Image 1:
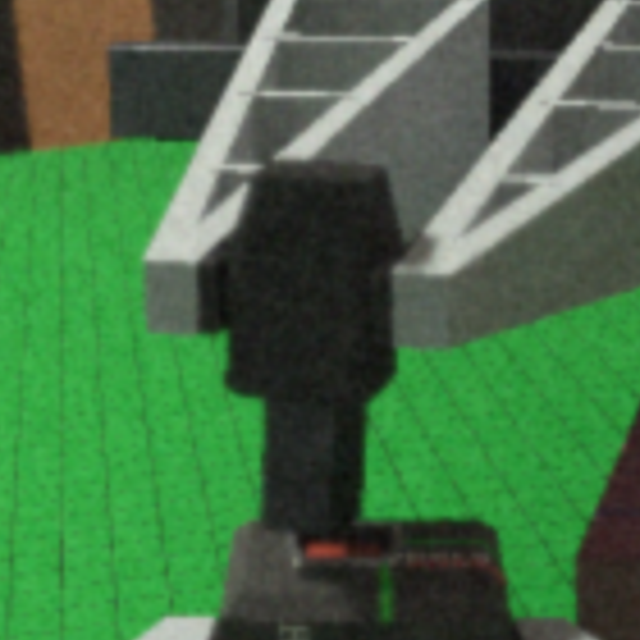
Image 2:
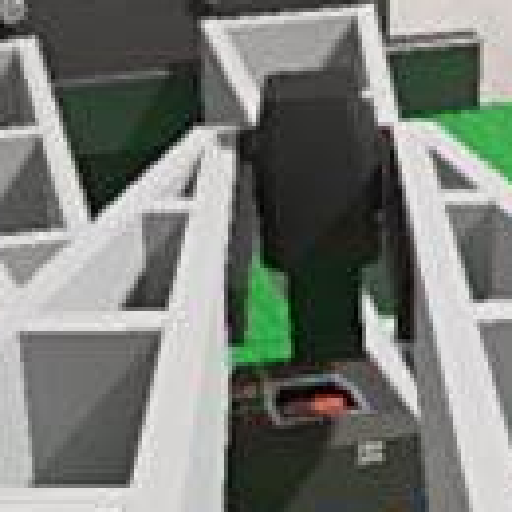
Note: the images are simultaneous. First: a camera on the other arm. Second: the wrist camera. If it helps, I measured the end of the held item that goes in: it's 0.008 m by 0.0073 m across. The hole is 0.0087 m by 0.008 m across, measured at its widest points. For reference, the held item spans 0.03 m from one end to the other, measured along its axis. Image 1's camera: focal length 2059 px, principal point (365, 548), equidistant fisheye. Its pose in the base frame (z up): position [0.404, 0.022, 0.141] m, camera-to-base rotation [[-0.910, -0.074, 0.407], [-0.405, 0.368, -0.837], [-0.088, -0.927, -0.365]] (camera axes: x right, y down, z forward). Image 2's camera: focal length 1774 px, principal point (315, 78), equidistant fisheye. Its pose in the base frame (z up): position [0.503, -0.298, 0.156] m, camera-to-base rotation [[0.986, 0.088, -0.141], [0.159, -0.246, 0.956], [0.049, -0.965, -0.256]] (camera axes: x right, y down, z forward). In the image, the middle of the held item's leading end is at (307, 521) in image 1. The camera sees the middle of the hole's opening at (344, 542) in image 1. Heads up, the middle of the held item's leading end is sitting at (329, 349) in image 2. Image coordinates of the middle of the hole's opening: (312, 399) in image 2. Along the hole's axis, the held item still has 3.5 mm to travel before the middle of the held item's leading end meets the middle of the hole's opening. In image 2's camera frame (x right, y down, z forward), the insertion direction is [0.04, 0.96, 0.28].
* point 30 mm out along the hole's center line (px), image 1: (342, 205)
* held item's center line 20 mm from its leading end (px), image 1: (315, 292)
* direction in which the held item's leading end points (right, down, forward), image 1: [-0.04, 0.94, 0.34]
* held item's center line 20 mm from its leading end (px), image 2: (316, 177)
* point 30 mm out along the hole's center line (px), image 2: (301, 129)
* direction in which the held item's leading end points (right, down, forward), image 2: [0.07, 0.95, 0.31]
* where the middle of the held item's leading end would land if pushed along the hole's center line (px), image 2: (330, 379)
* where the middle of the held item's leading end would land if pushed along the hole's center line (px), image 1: (307, 559)

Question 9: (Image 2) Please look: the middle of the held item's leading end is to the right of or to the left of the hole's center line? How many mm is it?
right, 2.0 mm

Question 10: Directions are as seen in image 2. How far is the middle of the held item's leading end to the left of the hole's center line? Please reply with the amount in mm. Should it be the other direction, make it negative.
-2.0

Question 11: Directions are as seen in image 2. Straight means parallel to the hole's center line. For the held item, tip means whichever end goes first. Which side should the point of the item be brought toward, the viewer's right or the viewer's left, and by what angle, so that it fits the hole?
The viewer's left, 2.0°

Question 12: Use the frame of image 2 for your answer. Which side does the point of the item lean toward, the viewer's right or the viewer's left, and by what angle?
The viewer's right, 2.0°

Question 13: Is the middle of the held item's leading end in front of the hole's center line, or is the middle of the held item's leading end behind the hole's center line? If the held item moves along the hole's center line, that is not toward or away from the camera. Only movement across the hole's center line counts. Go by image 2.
behind

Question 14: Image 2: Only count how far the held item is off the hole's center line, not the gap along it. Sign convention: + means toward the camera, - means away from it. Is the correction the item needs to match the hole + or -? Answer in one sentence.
The correction is +.

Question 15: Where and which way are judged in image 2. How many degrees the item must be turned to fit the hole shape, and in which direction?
14.4° counterclockwise

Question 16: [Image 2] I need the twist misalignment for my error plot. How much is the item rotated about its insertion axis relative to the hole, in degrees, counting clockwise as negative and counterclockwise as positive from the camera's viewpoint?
-14.4°
